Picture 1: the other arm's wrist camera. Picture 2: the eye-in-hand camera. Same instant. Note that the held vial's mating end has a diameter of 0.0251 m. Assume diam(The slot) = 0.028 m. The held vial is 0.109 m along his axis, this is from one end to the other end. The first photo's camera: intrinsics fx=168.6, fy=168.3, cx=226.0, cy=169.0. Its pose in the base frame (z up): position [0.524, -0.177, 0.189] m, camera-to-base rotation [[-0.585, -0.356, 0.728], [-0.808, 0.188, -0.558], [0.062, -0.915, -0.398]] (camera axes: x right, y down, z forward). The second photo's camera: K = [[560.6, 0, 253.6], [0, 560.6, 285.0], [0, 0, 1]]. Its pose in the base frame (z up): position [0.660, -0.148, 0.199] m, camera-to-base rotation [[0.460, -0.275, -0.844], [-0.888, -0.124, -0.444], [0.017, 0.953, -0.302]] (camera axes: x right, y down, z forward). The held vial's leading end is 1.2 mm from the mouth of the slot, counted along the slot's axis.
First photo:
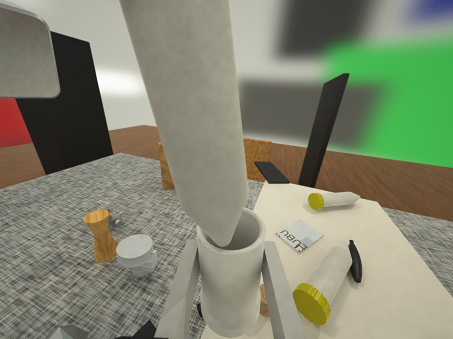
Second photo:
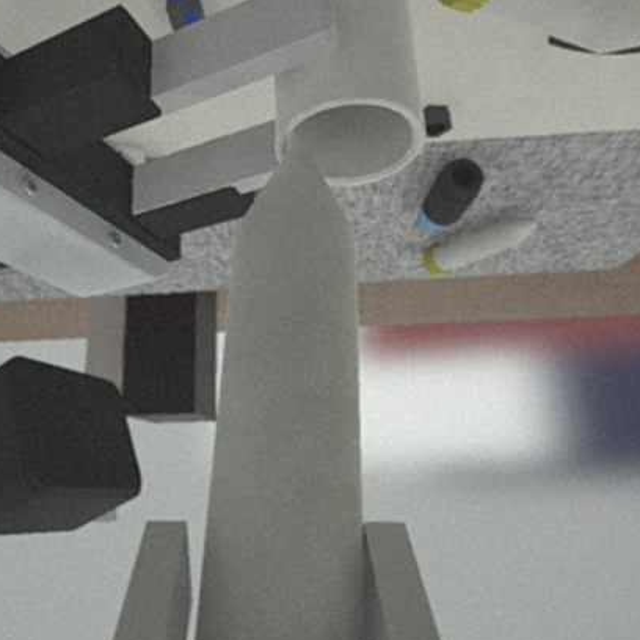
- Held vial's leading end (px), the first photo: (223, 240)
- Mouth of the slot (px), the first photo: (230, 224)
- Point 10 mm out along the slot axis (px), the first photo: (231, 207)
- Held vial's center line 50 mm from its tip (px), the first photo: (199, 117)
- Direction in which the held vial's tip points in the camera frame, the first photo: [0.14, 0.91, 0.39]
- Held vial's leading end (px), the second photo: (298, 157)
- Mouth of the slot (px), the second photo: (349, 148)
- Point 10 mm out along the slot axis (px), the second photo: (351, 187)
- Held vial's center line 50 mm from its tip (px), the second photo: (290, 367)
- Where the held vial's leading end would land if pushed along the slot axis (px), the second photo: (297, 152)
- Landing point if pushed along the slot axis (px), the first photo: (223, 242)
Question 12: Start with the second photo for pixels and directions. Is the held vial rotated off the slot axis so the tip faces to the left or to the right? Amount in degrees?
Right, 3°
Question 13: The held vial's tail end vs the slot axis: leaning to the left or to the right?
Left
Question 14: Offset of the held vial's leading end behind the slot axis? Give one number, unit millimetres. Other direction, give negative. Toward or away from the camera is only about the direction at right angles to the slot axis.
+0.3
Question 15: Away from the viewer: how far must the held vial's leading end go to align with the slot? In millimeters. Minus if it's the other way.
-0.3
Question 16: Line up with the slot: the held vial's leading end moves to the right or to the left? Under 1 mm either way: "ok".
Right
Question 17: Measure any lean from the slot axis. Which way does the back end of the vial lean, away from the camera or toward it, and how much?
Toward the camera, 7 degrees.
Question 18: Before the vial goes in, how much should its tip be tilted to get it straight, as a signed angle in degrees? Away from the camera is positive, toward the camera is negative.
-7°
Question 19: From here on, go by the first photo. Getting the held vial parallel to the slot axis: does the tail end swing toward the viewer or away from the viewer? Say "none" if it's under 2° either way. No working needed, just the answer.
none
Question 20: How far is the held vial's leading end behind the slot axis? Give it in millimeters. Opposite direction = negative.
-11.0
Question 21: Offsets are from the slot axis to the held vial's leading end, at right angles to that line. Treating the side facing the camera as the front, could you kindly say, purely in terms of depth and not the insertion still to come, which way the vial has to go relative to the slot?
Toward the back
